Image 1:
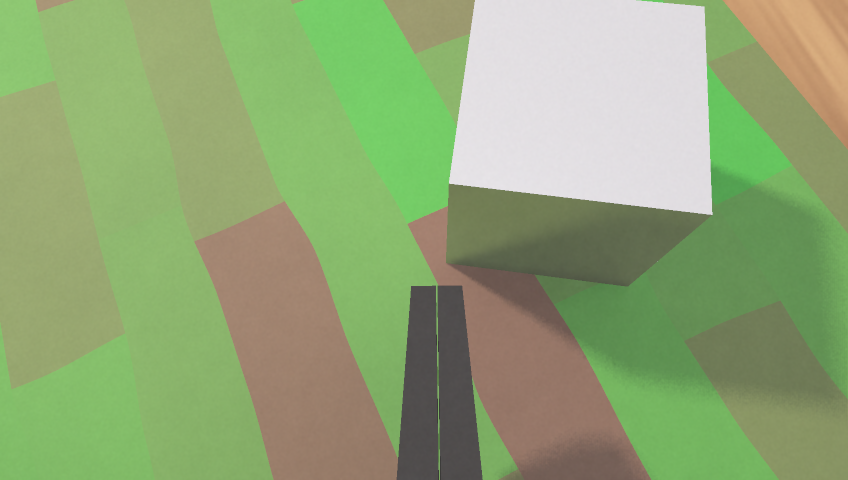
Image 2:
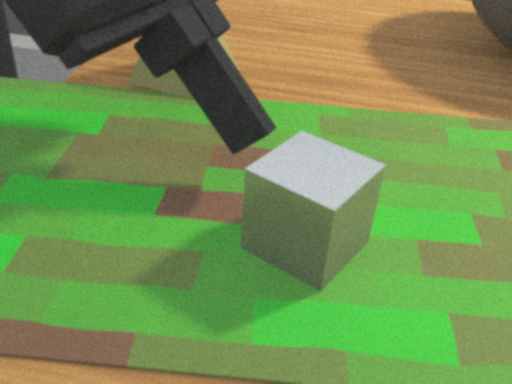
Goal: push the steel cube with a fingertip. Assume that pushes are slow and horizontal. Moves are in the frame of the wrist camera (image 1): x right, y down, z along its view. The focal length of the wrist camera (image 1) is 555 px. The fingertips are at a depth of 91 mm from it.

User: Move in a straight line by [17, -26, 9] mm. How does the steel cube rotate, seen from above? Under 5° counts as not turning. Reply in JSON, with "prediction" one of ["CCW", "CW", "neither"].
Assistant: {"prediction": "neither"}
